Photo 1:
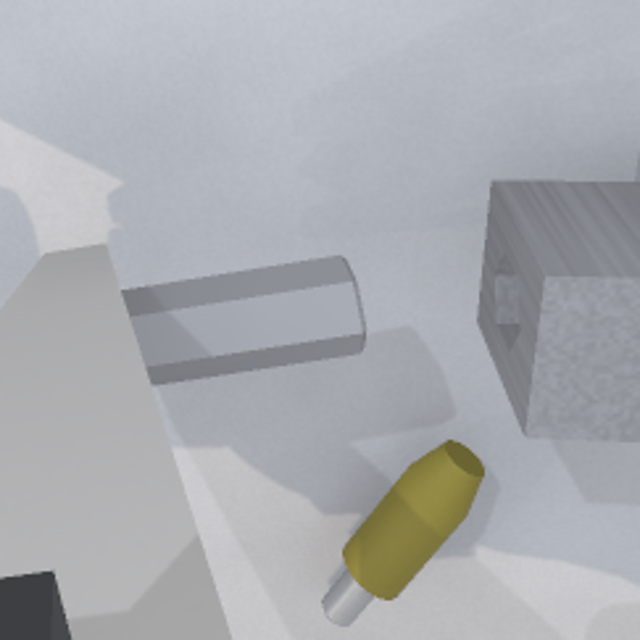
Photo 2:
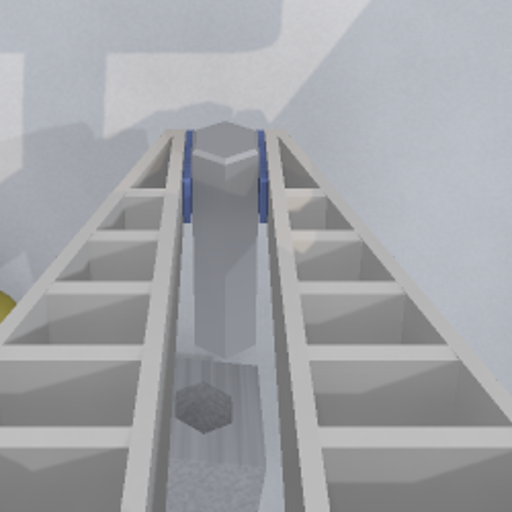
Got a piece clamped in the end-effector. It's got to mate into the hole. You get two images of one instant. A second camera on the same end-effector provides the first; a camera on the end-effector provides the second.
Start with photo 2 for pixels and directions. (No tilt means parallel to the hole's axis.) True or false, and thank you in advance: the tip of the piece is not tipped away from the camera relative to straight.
False

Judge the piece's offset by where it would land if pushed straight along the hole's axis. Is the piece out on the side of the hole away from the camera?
No

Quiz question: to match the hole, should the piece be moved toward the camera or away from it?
Away from it

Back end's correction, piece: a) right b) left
a

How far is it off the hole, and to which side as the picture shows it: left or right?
1.7 mm to the right

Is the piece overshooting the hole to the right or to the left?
right
